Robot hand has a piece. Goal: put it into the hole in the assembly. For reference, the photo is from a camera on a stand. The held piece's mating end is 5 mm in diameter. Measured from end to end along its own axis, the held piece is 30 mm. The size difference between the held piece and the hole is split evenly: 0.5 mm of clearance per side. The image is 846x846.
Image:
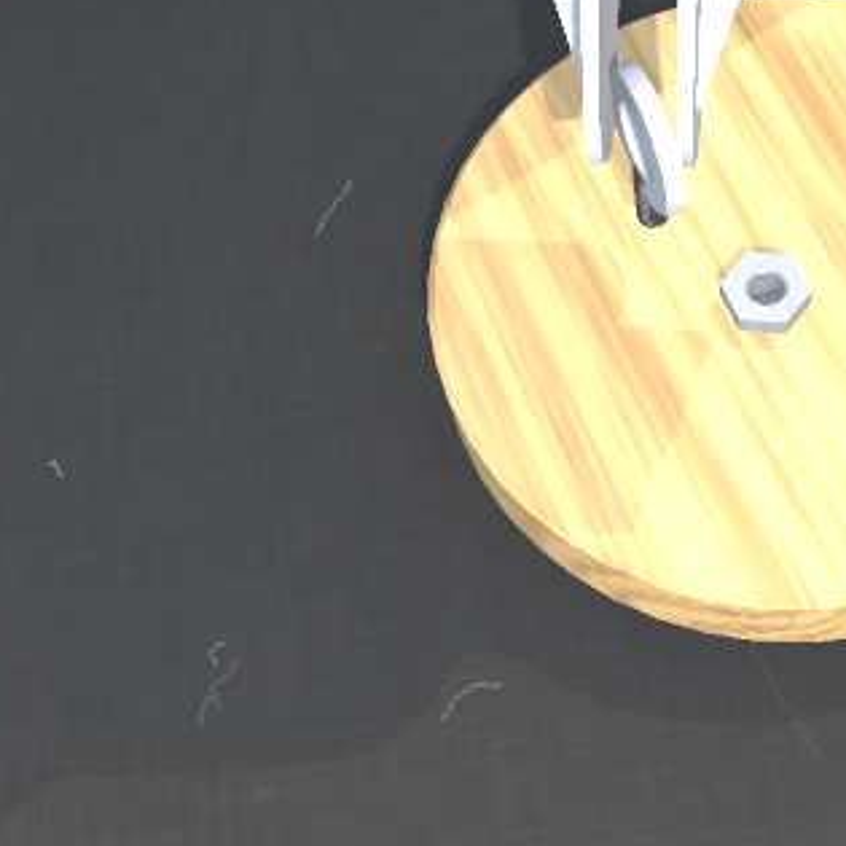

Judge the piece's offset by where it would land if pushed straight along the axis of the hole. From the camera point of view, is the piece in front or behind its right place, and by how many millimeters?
Behind, 8.1 mm
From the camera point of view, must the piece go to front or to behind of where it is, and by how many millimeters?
To front, 8.1 mm
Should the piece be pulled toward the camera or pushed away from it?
pulled
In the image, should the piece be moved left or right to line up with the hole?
Right
